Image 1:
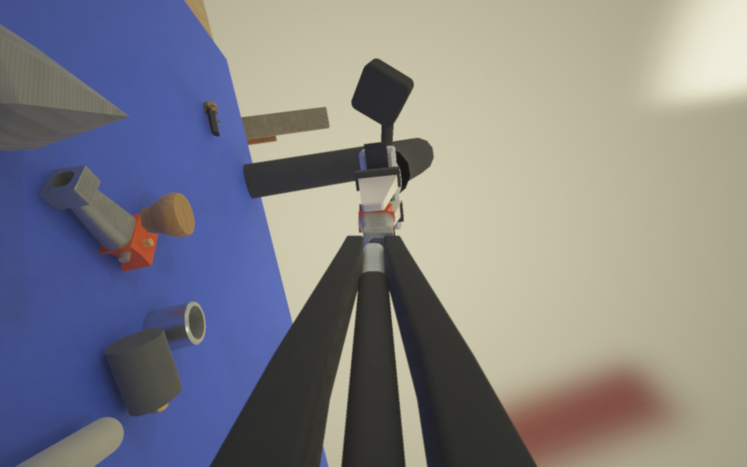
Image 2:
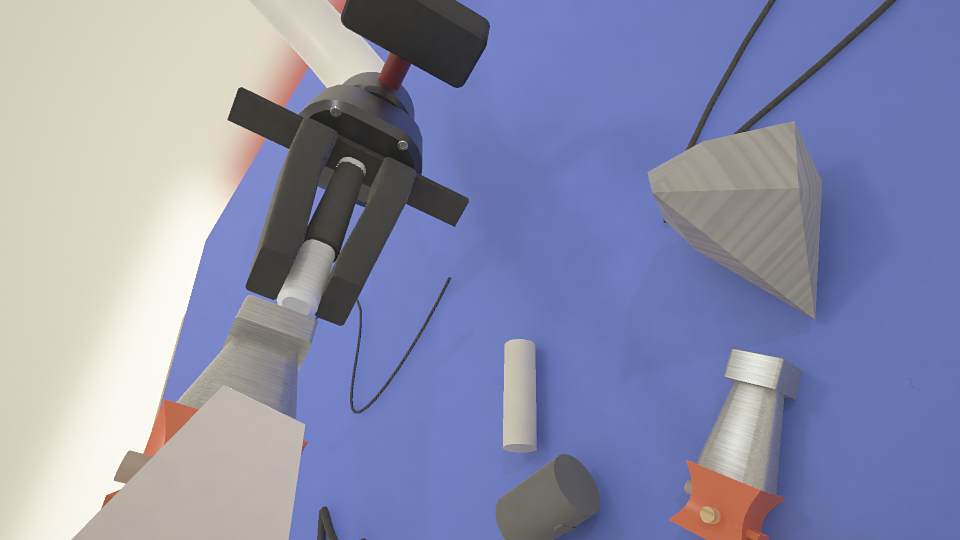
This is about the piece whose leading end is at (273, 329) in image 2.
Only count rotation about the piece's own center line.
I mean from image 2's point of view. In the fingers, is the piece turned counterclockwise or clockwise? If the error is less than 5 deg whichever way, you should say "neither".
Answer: Counterclockwise
